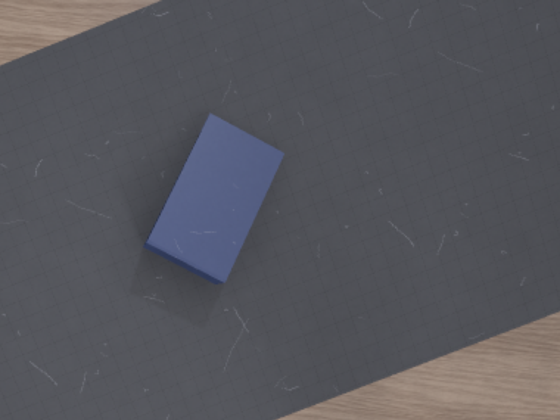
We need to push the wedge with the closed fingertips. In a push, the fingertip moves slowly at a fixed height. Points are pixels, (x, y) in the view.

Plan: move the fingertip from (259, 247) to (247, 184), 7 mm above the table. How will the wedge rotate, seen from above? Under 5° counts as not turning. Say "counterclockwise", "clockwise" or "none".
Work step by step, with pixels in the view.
In the view, it goes mostly up.
The center of mass is at (206, 215).
The push's line passes right of the center of mass.
Pushing up, right of the center of mass, turns it counterclockwise.
Answer: counterclockwise
